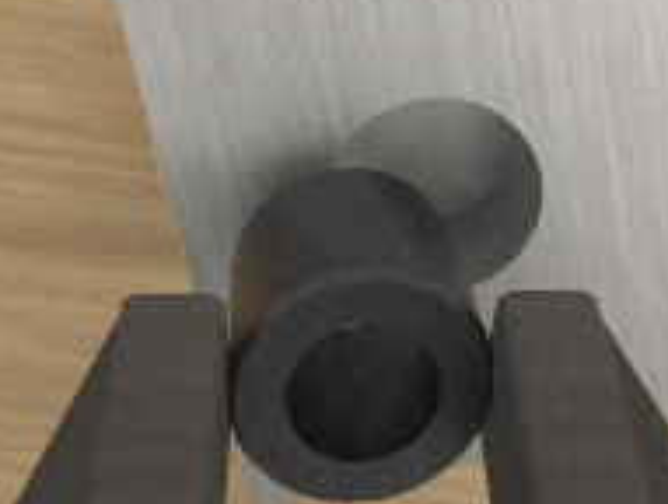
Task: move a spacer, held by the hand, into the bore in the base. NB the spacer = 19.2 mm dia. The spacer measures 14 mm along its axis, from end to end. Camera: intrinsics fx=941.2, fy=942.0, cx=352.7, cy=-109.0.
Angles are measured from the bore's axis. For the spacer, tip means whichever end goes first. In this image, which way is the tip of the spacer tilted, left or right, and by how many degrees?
Left, 3.9 degrees
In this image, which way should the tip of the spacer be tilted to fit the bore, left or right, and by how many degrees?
Right, 3.9 degrees
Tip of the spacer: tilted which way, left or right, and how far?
3.9° to the left
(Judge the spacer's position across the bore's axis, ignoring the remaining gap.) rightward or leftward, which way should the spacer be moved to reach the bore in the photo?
rightward
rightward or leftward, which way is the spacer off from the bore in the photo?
leftward
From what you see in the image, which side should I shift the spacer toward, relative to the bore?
The right
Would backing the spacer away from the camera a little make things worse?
Yes
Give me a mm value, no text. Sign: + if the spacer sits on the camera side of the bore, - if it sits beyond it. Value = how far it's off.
-2
